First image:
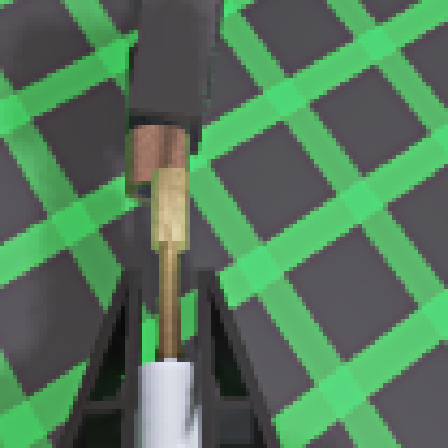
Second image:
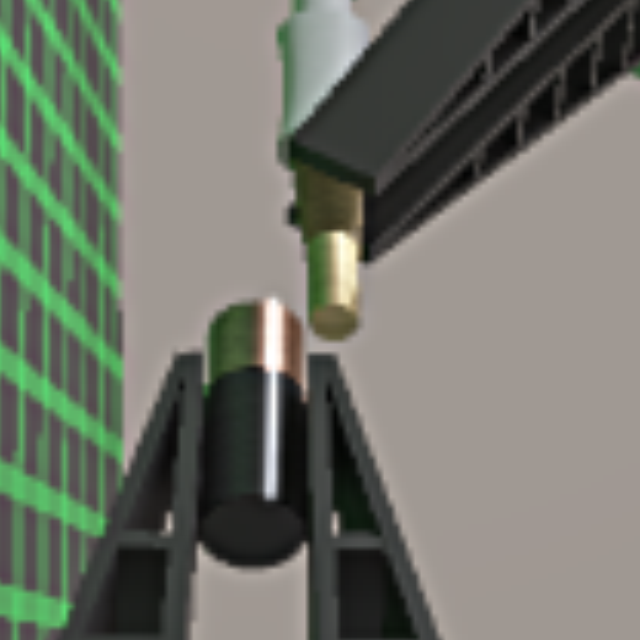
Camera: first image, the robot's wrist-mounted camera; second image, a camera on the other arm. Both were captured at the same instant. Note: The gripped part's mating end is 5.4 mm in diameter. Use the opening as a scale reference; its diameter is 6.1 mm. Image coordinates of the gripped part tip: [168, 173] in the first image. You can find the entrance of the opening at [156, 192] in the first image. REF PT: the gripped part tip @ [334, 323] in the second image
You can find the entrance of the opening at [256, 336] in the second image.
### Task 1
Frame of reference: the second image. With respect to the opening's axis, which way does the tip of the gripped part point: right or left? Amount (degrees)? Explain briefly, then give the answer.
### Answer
Tip at [334, 323]
50 mm back along its center line: [323, 42]
If it were straight, that would be at [323, 42]
The difference has a component of 0.0 px right
At about 7.68 px/mm, that's 0.0 / 7.68 = 0.0 mm
Its rear end leans asin(0.0 / 50) = 0° that way
=> 0°
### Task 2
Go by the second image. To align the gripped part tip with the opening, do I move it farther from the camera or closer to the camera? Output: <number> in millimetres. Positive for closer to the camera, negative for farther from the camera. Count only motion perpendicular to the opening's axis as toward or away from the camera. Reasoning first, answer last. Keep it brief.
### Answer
The second image: tip at [334, 323], opening at [256, 336]
The first image: tip at [168, 173], opening at [156, 192]
Let g be the gap along the axis, d the offset away from the second image's camera, and s the offset to the right in the second image
s ≈ 8.0 mm
In the second image it looks 1.4 mm out along the axis: 0.71 g - 0.7 d + 0.02 s = 1.4
In the first image it looks 1.7 mm across the axis (right is positive): -1.0 d + 0.02 s = 1.7
Solving: g = 0.2 mm, d = -1.5 mm
=> -1.5
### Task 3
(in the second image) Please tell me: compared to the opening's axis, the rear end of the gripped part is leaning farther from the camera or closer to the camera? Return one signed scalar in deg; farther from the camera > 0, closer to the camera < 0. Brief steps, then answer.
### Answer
Tip at [334, 323]
50 mm back along its center line: [323, 42]
If it were straight, that would be at [323, 42]
The difference has a component of 0.0 px farther from the camera
At about 6.27 px/mm, that's 0.0 / 6.27 = 0.0 mm
Its rear end leans asin(0.0 / 50) = 0° that way
=> 0
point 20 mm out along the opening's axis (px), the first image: [156, 328]
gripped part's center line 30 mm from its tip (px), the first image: [169, 392]
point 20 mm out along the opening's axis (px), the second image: [258, 206]
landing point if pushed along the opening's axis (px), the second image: [334, 324]
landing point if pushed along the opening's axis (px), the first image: [168, 172]
